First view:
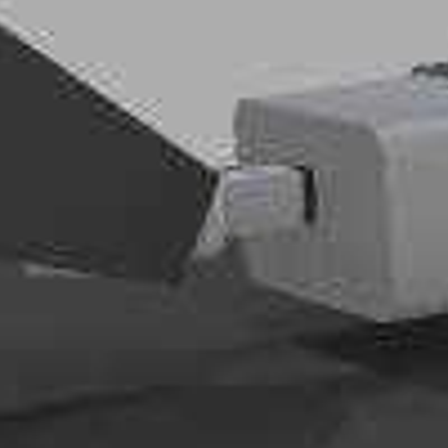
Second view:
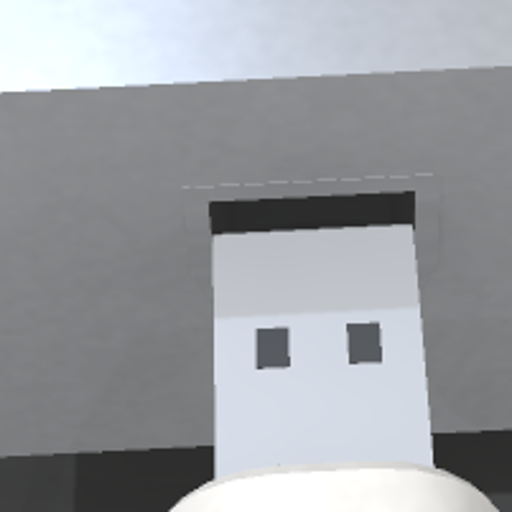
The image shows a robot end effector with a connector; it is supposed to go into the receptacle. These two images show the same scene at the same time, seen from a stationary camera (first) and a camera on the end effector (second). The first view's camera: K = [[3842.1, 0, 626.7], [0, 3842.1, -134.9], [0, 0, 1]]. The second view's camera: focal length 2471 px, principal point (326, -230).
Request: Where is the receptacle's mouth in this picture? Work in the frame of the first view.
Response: (302, 194)
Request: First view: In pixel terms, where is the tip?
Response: (292, 194)
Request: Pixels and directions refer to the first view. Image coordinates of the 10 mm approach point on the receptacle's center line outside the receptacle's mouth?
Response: (232, 205)
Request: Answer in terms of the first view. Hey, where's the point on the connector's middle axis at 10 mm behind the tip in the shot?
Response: (221, 205)
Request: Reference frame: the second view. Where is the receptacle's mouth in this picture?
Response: (314, 252)
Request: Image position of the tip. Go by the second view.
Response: (315, 279)
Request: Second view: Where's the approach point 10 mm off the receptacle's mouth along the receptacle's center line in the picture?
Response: (324, 465)
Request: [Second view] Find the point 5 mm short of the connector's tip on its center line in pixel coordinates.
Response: (320, 384)
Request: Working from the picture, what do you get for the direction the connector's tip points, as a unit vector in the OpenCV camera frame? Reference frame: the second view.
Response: [-0.04, -0.67, 0.74]
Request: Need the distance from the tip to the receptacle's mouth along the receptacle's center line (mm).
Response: 1.5 mm
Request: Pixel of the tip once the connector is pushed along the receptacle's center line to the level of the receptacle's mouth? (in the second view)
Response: (313, 250)
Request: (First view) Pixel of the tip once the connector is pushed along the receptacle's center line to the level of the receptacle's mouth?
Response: (302, 193)
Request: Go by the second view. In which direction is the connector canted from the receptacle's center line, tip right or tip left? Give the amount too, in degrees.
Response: 0 degrees
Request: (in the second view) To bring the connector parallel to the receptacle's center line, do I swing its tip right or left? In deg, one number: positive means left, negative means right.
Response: 0
